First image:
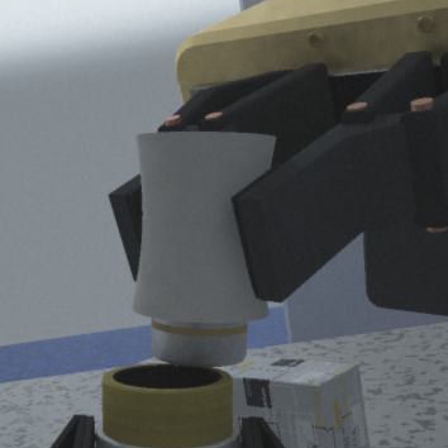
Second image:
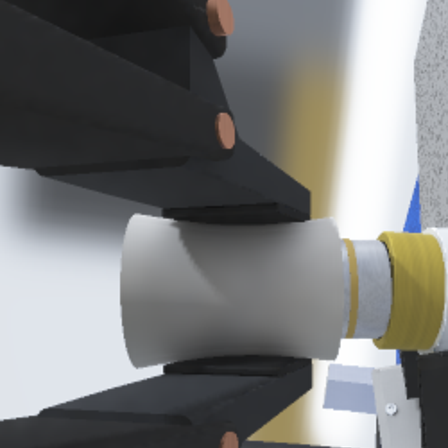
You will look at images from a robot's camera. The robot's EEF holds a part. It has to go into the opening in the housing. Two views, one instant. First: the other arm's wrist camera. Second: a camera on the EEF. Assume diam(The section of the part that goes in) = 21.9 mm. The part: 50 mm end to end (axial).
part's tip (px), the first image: [198, 356]
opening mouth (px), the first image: [166, 375]
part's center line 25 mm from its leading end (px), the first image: [201, 248]
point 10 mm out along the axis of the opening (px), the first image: [166, 330]
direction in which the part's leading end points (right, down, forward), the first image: [-0.02, 1.00, 0.08]
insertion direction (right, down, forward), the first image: [0.01, 1.00, 0.05]
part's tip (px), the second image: [379, 288]
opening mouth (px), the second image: [379, 290]
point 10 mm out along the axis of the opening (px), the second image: [338, 288]
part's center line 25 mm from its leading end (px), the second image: [264, 290]
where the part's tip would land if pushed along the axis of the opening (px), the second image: [391, 289]
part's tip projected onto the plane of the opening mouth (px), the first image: [198, 367]

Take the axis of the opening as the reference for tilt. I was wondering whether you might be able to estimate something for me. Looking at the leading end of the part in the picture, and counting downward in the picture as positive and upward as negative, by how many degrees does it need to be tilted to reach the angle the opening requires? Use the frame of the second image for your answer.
+3°

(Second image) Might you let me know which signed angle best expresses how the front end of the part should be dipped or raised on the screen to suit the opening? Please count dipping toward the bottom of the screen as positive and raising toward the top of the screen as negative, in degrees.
+3°

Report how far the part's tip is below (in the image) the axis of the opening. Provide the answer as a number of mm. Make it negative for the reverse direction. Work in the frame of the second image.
-0.3

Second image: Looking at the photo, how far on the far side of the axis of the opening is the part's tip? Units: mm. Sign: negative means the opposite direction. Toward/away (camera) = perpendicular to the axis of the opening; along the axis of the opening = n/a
-11.4

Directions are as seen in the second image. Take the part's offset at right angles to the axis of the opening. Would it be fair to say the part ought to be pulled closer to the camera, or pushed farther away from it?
pushed

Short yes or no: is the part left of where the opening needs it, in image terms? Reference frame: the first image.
No

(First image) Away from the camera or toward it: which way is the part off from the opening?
away

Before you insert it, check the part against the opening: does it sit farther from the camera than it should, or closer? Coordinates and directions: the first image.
Farther
